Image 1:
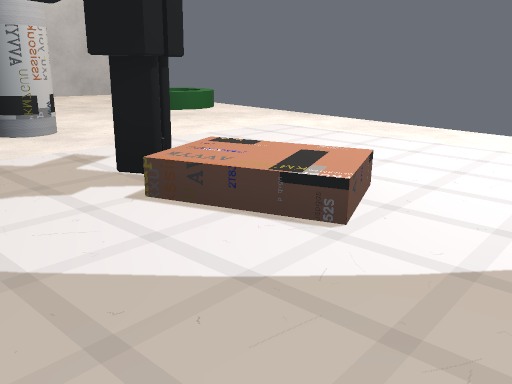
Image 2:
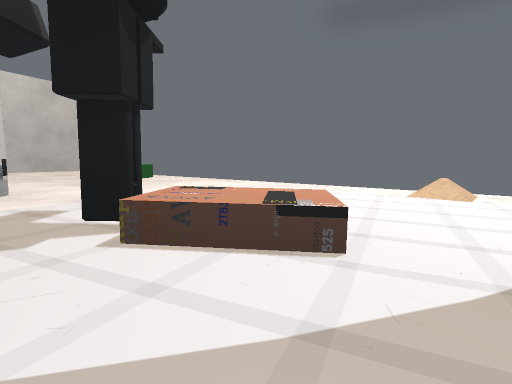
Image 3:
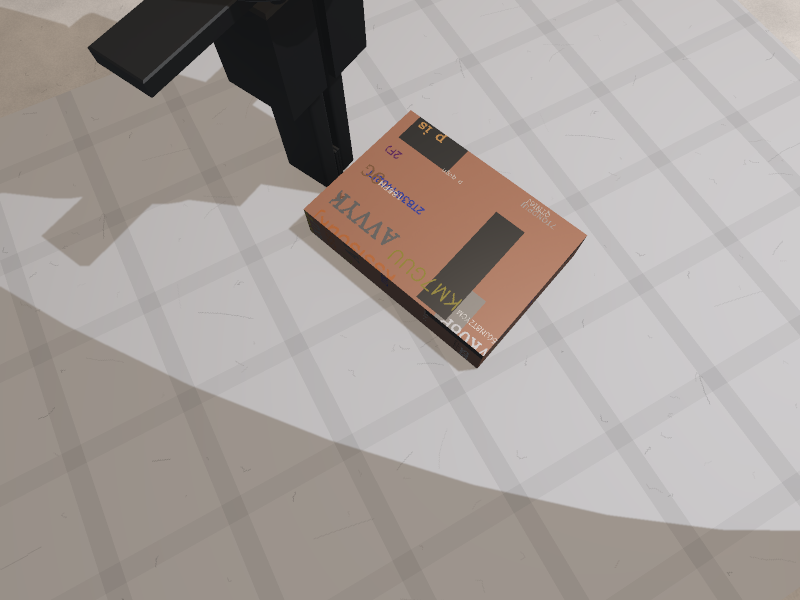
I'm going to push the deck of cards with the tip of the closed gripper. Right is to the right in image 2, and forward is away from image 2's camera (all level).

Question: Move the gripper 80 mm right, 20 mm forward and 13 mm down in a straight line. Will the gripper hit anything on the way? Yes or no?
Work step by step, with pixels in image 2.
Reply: Path of the gripper's tip: [114, 217] to [262, 233]
Height above the table: 5 mm to -7 mm
After 7 mm, a finger hits the deck of cards at [144, 193].
Answer: Yes
